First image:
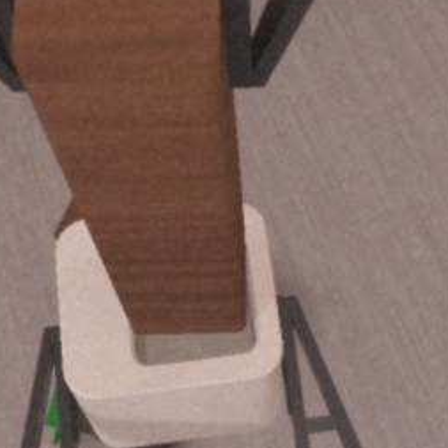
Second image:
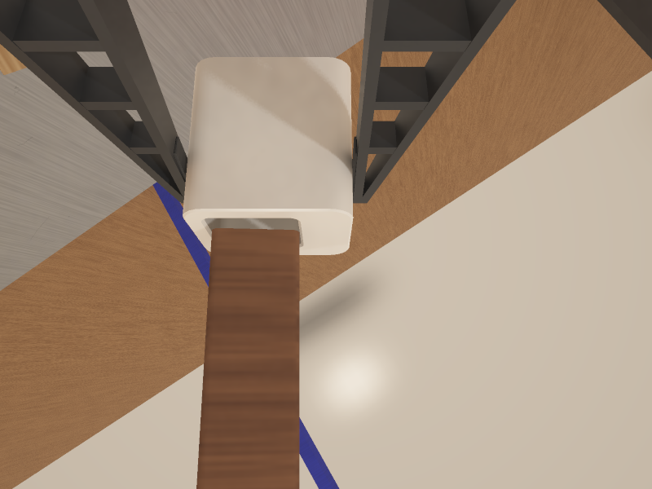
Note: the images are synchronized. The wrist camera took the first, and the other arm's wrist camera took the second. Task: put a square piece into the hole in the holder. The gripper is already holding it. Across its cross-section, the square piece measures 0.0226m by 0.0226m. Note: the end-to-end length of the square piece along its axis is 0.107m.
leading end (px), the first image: x=189, y=278
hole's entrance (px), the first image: x=190, y=299
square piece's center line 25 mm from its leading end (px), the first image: x=178, y=234
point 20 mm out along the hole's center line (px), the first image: x=184, y=262
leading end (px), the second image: x=256, y=244
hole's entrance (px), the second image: x=255, y=234
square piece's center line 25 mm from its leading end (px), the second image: x=253, y=334
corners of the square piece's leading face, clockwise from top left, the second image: x=211, y=227, x=299, y=230, x=295, y=257, x=218, y=256
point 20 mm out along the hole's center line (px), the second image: x=252, y=307
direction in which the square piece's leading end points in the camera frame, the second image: [-0.02, -0.94, 0.34]
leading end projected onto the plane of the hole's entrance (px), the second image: x=256, y=238
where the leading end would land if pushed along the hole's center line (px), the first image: x=189, y=281

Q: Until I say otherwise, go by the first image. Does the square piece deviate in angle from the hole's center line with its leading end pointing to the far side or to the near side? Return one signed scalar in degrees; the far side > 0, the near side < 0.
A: 2

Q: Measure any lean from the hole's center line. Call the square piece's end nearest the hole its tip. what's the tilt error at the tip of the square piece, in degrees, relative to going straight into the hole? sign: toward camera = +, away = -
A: -2°

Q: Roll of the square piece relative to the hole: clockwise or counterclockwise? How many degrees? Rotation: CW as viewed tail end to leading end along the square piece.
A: clockwise, 6 degrees

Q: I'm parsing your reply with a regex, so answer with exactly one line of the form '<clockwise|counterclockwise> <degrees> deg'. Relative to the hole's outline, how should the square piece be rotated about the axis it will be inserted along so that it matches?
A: counterclockwise 6 deg

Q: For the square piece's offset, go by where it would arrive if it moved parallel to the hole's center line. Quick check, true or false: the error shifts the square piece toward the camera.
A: False

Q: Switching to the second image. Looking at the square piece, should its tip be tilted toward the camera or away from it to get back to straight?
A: toward

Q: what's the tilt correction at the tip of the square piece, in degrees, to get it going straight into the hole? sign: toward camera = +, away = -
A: +2°
